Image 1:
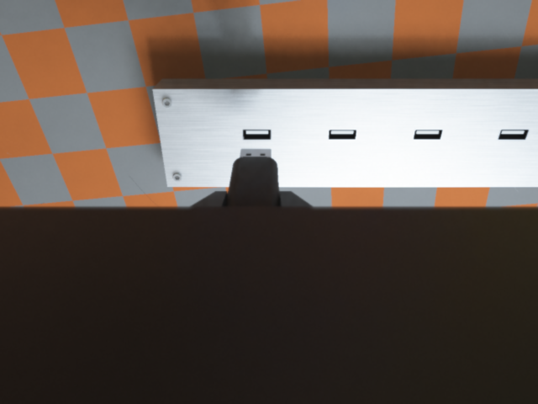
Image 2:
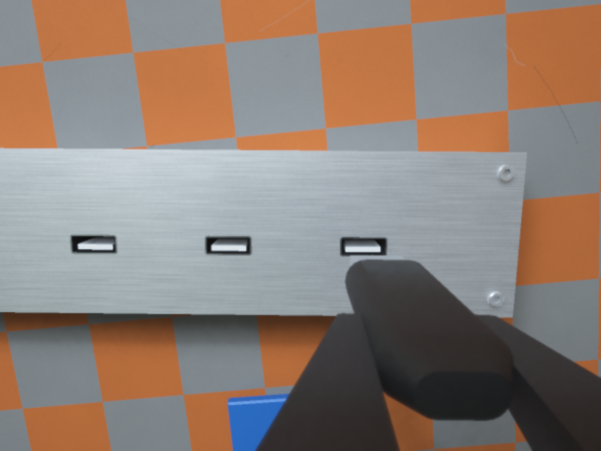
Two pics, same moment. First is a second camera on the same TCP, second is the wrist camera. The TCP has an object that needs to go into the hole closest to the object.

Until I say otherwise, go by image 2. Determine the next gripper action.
It's lined up and straight, so push it straight in.
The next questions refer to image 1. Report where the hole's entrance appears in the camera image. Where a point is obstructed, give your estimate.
(257, 134)
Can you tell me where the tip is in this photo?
(256, 153)
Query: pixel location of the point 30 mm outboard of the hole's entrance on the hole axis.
(255, 165)
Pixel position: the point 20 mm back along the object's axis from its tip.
(254, 177)
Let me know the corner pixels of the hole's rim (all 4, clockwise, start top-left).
(242, 129), (271, 129), (271, 139), (243, 139)
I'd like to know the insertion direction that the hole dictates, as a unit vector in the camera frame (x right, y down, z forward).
[0.00, -0.51, 0.86]
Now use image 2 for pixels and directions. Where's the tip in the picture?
(375, 264)
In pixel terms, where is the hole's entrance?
(363, 246)
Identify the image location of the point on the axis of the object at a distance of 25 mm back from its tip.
(400, 302)
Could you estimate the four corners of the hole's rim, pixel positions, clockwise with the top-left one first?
(341, 238), (386, 238), (385, 255), (341, 255)
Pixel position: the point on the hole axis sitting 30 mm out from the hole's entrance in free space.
(384, 277)
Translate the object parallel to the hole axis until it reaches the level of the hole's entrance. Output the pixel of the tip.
(363, 246)
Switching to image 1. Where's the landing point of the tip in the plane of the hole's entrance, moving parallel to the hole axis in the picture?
(257, 134)
